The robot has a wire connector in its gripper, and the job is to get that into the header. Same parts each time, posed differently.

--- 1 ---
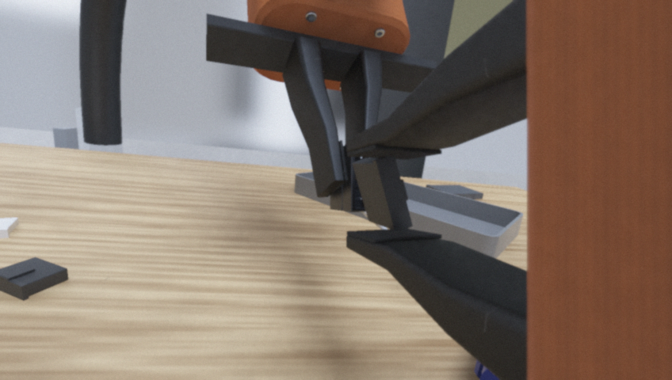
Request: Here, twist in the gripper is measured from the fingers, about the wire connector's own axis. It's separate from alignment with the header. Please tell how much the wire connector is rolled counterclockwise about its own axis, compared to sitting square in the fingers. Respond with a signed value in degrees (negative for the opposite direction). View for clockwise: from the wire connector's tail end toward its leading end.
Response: 20
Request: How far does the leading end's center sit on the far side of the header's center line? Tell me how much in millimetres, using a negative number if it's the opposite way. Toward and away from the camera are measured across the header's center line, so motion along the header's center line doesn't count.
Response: -1.6
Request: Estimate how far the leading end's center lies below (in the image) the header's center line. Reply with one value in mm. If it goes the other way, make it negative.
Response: 4.9
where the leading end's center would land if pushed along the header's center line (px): (360, 190)
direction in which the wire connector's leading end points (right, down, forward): [-0.38, -0.08, 0.92]
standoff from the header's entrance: 6.3 mm

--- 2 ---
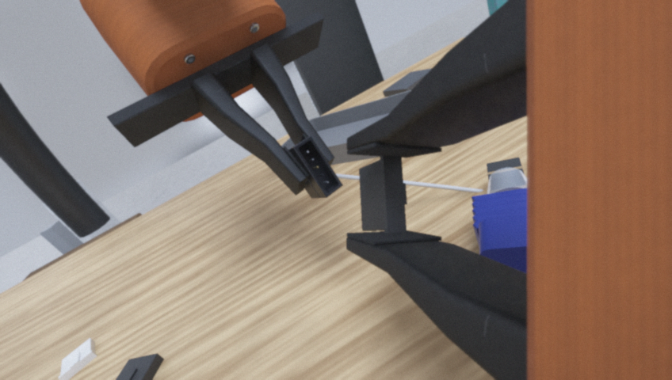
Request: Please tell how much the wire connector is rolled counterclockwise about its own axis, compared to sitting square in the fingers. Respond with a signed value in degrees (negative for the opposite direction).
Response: 0
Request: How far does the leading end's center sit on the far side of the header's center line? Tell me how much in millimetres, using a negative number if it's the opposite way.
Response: 7.5
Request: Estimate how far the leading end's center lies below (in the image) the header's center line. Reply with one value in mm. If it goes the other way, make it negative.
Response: 16.2
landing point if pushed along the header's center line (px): (339, 199)
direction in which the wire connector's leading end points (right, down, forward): [-0.37, 0.13, 0.92]
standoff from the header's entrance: 28.0 mm

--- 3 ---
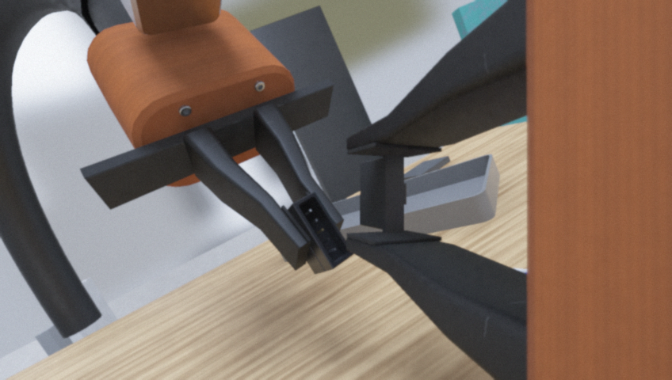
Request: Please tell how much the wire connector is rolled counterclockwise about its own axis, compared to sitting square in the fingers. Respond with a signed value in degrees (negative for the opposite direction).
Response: 0
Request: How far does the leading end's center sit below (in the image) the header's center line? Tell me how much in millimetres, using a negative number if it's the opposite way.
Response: -14.1
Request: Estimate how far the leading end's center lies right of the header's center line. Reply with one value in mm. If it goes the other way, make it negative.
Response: 16.1
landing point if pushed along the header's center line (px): (363, 196)
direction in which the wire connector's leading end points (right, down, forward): [-0.39, 0.01, 0.92]
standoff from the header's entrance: 3.8 mm

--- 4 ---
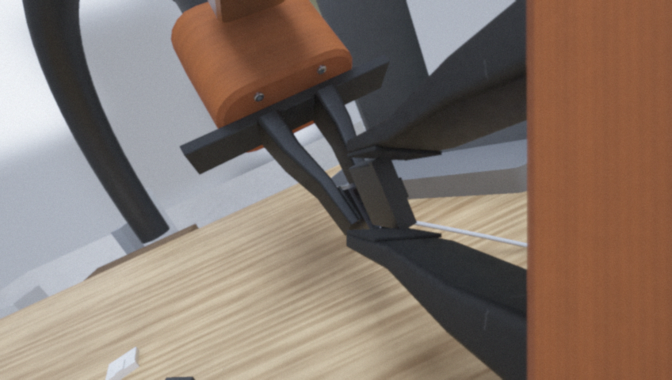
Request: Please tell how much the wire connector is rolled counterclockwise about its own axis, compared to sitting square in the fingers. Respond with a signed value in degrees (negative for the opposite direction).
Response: 26
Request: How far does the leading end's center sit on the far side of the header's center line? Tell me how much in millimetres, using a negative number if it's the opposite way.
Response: -7.6
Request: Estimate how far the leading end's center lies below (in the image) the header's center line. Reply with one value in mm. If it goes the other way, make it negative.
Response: -7.3
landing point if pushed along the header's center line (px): (354, 196)
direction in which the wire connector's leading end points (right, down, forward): [-0.39, 0.01, 0.92]
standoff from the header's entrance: 16.4 mm

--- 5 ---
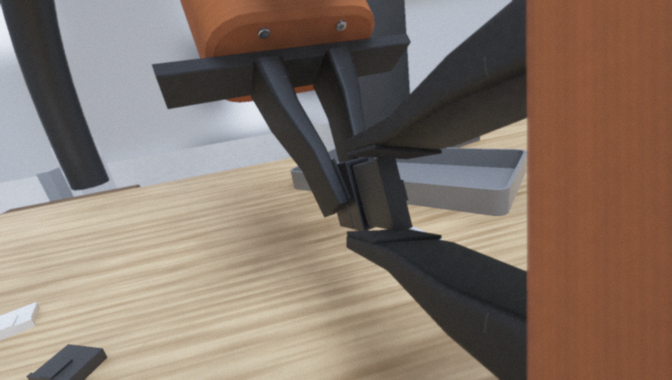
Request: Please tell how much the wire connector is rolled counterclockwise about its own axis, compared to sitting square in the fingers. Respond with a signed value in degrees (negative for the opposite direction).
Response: 17
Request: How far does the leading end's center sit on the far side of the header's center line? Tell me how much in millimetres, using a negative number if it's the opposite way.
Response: 0.2
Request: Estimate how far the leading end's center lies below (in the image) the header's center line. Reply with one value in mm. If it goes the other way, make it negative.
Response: 0.0
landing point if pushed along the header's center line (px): (367, 193)
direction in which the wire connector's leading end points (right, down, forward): [-0.39, 0.01, 0.92]
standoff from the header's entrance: 0.2 mm

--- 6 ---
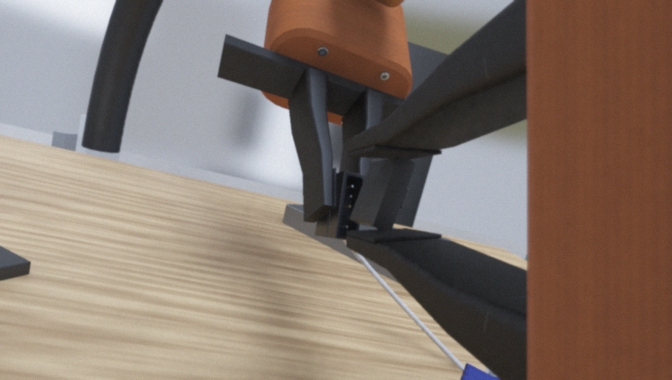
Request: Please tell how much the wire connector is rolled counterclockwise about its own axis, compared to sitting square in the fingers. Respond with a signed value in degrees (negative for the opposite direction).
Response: -23
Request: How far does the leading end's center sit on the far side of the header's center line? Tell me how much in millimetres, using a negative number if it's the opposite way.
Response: 2.8
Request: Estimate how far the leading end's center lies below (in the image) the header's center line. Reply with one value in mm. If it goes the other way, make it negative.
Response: -4.5
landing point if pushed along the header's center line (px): (356, 194)
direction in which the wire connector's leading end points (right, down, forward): [-0.39, 0.01, 0.92]
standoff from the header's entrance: 8.8 mm

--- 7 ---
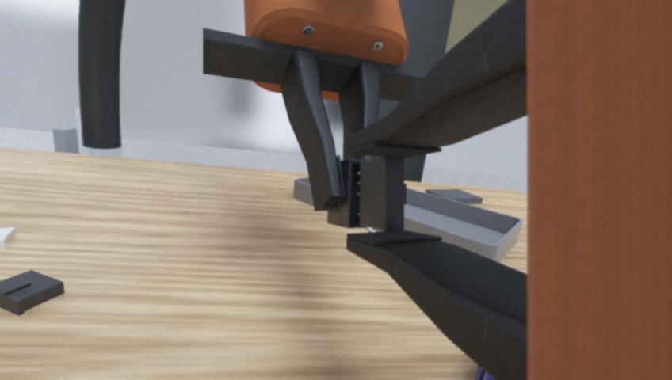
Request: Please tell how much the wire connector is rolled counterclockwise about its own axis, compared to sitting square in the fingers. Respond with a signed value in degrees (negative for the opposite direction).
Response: 0
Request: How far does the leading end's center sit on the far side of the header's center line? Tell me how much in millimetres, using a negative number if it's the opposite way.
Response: 0.0
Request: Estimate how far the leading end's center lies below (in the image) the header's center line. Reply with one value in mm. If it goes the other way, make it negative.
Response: 0.0
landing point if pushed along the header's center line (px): (360, 193)
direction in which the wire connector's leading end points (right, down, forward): [-0.39, 0.01, 0.92]
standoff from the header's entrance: 5.9 mm
